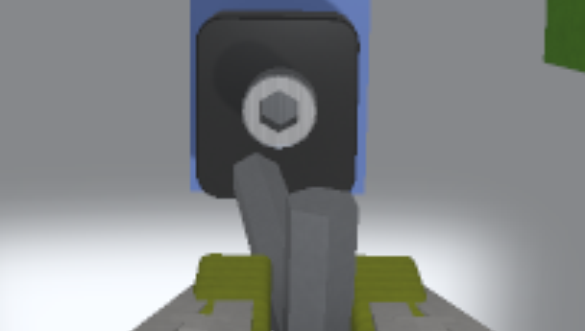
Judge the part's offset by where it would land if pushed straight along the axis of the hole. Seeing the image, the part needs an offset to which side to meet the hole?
The right
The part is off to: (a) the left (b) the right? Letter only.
a
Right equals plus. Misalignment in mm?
-2 mm
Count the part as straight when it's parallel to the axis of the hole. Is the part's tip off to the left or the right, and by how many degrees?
The left, 9°
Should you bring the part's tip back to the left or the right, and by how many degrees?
The right, 9°
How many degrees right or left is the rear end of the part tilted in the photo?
9° right.
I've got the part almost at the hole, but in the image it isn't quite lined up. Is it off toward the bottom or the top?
bottom
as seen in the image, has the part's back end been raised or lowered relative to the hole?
it's been lowered.
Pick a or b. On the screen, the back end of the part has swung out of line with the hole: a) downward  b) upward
a
